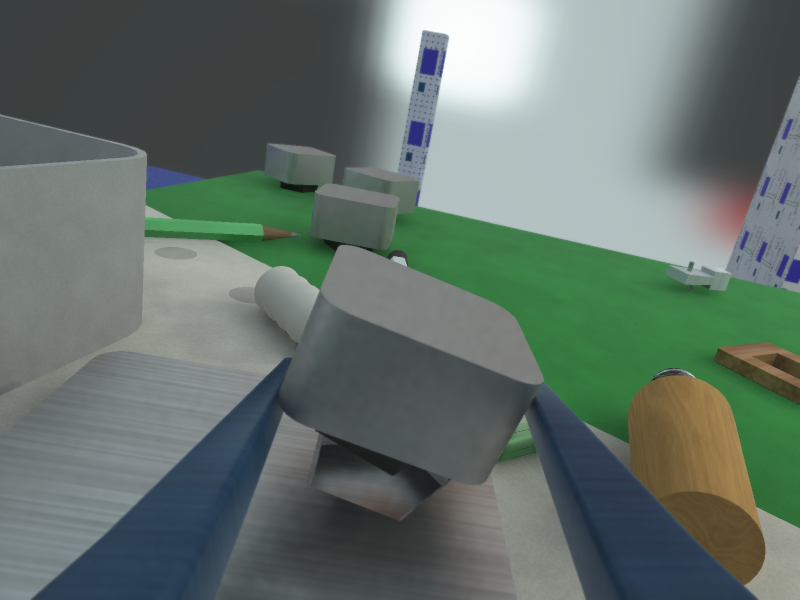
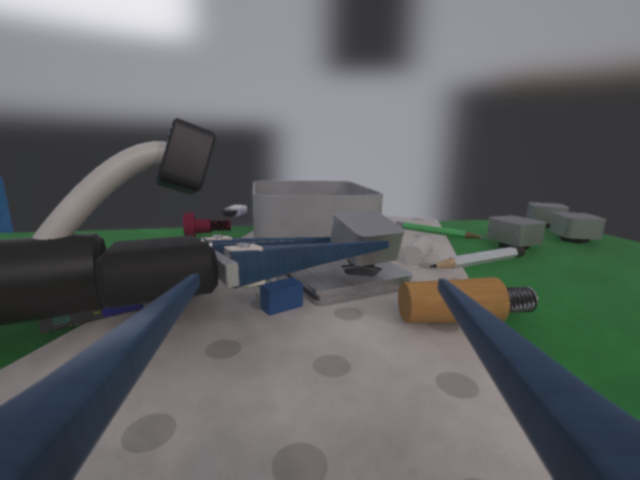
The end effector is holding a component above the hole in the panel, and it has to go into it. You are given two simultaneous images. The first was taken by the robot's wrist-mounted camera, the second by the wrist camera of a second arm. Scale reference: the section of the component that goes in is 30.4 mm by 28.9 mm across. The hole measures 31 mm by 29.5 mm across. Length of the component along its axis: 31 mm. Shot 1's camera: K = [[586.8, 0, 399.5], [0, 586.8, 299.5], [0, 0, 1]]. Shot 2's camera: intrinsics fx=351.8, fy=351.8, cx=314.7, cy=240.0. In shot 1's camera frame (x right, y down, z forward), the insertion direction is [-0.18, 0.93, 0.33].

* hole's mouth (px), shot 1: (377, 465)
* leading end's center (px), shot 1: (374, 427)
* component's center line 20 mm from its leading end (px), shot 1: (410, 350)
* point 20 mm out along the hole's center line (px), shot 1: (392, 385)
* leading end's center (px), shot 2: (361, 257)
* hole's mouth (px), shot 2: (361, 269)
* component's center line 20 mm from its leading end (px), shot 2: (365, 234)
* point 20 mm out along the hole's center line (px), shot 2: (362, 244)
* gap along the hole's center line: 8.6 mm
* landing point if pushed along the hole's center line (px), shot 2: (360, 268)
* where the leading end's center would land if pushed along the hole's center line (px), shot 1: (367, 460)
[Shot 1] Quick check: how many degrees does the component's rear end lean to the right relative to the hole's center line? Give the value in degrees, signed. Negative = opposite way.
13
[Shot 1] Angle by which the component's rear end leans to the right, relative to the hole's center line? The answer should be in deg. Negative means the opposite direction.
13
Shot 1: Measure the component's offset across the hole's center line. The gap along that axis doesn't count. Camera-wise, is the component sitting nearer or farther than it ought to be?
farther
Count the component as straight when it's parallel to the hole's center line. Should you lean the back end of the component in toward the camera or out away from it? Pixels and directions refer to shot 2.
away
